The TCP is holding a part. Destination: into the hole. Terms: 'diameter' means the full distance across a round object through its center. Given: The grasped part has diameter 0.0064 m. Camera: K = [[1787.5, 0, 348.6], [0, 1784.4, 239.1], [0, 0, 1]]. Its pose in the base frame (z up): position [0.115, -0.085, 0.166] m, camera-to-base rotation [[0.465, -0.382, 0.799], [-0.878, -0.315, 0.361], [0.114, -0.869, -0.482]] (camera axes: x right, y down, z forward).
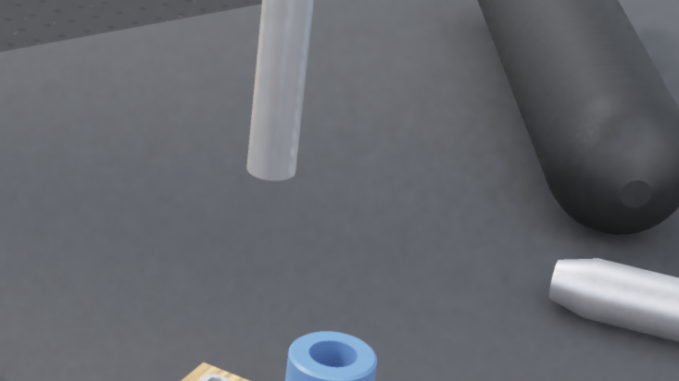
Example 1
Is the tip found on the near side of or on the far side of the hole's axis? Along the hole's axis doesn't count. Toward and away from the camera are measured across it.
Far side

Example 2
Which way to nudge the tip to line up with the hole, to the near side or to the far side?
Near side

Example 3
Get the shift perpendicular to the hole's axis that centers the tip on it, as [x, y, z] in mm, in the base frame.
[0.7, -12.0, 0.0]

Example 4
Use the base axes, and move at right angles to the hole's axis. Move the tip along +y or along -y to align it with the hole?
-y

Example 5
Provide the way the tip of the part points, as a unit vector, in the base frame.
[-0.01, -0.01, -1.00]

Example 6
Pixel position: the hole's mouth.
(333, 353)

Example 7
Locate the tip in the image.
(271, 169)

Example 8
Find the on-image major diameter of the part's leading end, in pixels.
49

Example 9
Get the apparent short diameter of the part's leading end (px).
21

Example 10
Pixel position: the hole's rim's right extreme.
(357, 356)

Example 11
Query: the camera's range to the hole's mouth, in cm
24.3 cm

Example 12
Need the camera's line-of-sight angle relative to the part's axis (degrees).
64

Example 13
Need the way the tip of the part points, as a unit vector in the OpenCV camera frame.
[-0.11, 0.88, 0.47]

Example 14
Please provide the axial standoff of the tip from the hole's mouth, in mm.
24.4

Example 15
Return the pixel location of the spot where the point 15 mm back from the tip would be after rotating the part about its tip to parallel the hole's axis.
(282, 65)

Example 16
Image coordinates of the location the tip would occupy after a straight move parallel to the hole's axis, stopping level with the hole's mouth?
(254, 326)
